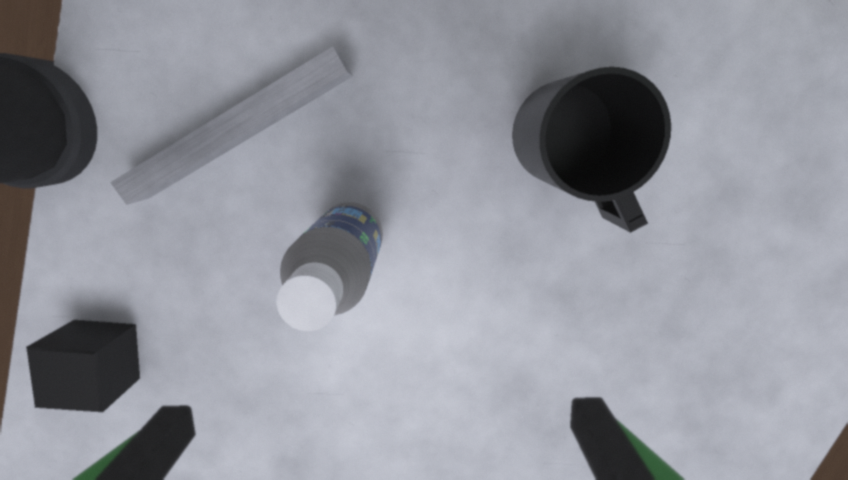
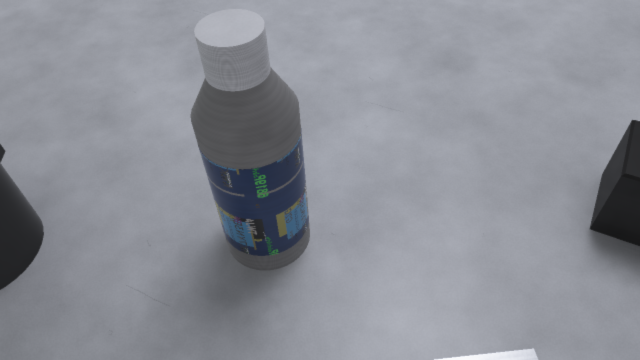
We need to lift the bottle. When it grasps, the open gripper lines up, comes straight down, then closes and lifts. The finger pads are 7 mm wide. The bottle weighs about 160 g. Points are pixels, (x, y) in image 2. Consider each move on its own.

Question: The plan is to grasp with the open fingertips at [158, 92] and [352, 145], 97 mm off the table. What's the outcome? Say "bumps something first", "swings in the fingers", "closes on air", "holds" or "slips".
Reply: holds

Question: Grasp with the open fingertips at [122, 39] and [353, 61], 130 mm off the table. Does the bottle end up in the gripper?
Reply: Yes.

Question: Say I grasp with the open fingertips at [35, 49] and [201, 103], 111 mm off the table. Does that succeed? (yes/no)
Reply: no

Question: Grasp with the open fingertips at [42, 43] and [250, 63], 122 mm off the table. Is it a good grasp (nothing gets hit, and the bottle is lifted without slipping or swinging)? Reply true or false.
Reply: false

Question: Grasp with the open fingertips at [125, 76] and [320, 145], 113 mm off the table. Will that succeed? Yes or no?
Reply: No

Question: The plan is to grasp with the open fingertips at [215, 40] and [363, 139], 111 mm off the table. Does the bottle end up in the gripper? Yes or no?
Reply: No

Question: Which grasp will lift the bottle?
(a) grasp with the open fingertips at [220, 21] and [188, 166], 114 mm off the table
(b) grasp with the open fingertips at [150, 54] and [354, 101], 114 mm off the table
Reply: (b)

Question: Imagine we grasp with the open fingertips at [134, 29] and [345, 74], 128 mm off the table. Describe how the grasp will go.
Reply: It's held firmly, and lifts cleanly.

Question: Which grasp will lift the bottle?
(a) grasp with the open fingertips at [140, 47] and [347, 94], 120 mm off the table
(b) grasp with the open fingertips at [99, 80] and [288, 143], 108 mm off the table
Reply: (a)

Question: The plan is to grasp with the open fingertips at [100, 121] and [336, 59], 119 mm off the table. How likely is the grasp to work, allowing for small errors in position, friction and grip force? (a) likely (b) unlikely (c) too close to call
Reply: c
